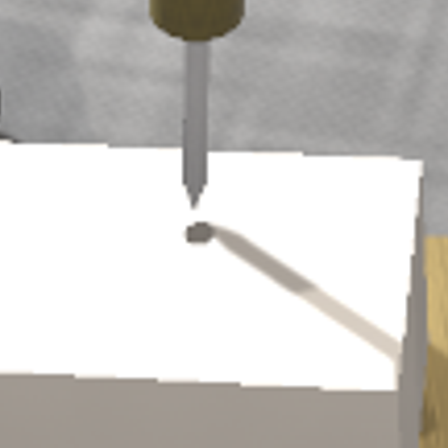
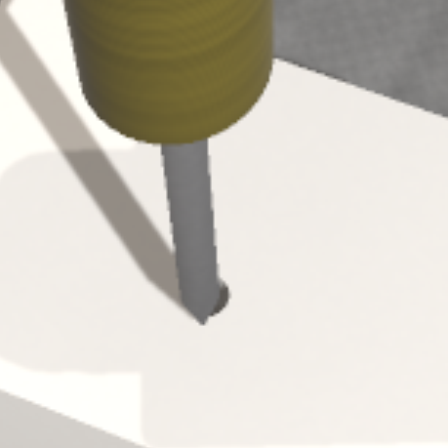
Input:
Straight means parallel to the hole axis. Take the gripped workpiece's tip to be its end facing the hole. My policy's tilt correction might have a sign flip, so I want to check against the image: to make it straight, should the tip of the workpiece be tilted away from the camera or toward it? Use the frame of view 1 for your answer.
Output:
The tip should be tilted away from the camera.

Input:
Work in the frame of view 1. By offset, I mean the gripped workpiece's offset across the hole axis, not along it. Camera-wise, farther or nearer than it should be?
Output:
Farther

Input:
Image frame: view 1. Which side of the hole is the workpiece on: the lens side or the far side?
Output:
the far side

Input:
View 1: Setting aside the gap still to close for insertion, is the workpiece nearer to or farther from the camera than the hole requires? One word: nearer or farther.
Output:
farther

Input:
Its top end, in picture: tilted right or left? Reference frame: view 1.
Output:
right

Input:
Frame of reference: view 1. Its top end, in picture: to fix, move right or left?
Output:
left

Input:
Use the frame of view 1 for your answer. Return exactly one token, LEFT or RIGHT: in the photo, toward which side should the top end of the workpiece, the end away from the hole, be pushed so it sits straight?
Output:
LEFT
